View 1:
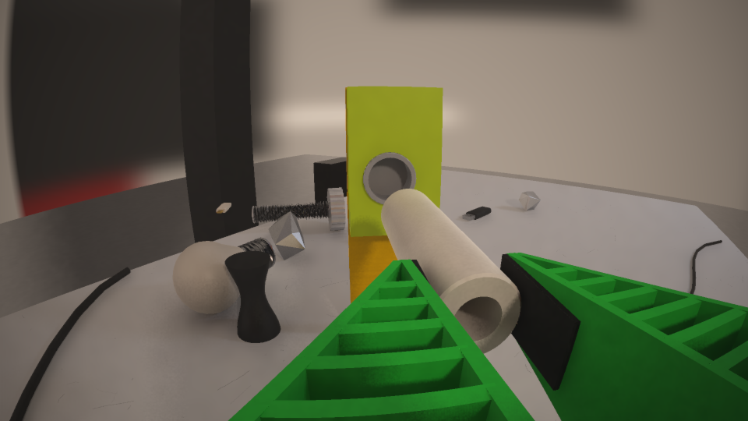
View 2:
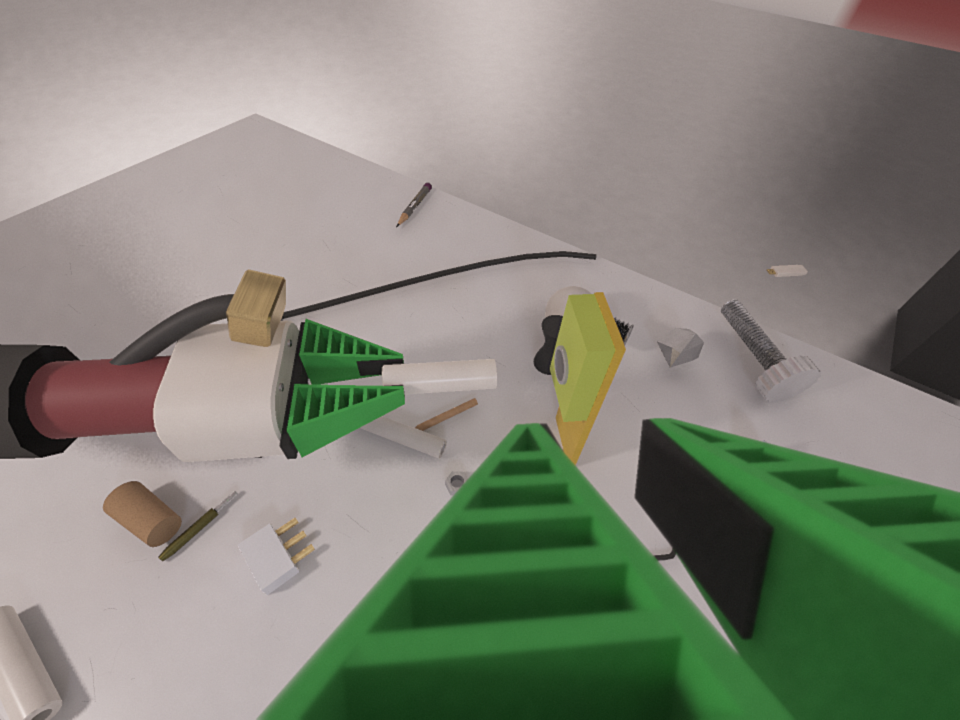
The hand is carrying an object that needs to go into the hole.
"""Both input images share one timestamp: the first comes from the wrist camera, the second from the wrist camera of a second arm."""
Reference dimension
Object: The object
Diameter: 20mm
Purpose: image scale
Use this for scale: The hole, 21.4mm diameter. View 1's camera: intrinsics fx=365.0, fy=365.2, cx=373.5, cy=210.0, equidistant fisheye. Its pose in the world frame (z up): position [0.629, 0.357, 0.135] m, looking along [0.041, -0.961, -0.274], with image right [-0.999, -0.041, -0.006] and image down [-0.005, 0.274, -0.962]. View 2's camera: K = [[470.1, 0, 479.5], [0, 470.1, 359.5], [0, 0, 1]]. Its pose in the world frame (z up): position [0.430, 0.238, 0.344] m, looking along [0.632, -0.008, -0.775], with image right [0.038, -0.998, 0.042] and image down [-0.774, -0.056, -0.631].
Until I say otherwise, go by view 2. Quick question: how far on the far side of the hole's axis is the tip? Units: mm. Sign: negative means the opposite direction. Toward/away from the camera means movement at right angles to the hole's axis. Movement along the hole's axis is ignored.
4.0
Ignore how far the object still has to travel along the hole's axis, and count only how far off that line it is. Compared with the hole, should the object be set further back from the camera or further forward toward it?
Further forward
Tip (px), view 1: [407, 214]
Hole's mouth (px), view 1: [390, 179]
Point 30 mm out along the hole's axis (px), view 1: [401, 193]
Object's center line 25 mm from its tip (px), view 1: [422, 237]
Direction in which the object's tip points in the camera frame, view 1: [-0.11, -0.27, 0.96]
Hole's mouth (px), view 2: [559, 365]
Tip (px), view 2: [494, 373]
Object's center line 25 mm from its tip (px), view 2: [457, 376]
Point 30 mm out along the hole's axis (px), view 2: [515, 367]
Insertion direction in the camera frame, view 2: [0.99, -0.06, 0.10]
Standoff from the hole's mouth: 43.3 mm
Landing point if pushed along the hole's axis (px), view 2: [558, 369]
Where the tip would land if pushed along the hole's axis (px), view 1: [390, 189]
